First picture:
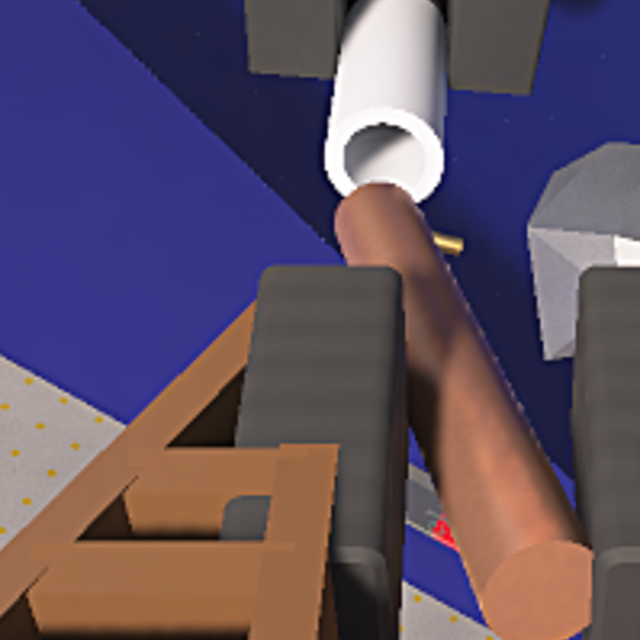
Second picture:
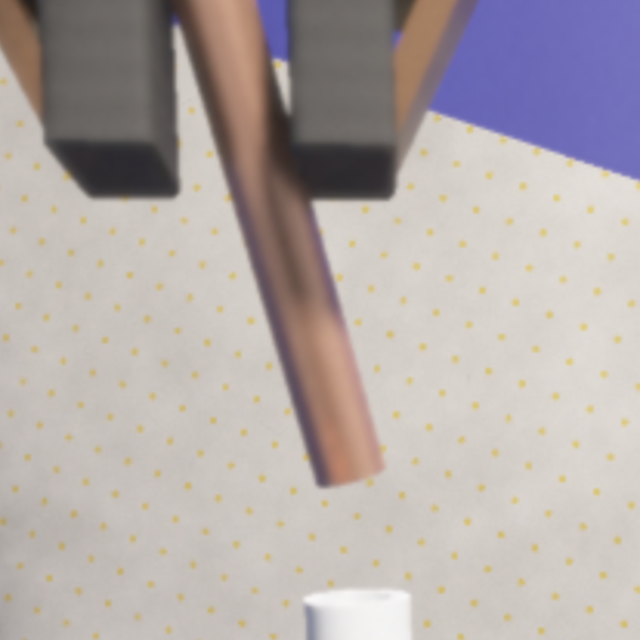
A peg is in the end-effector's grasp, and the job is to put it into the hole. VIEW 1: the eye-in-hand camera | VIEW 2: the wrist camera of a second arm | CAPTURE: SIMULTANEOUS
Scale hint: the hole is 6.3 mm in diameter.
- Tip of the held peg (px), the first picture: (377, 221)
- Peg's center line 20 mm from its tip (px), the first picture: (437, 355)
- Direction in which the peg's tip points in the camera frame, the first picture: [-0.24, -0.49, 0.84]

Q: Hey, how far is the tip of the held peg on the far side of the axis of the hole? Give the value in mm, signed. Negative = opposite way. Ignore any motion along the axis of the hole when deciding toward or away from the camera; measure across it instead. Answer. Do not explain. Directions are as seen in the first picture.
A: -1.2
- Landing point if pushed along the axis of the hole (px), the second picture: (356, 599)
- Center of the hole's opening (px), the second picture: (357, 597)
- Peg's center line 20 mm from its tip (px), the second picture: (280, 230)
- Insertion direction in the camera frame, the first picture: [-0.01, -0.64, 0.77]
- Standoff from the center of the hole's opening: 10.3 mm

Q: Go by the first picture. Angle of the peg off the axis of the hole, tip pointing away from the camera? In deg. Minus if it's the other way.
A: 10.6
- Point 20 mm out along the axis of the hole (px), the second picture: (347, 357)
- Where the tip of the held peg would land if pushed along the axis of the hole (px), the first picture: (384, 146)
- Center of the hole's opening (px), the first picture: (384, 160)
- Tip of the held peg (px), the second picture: (351, 476)
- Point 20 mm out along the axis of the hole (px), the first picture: (369, 318)
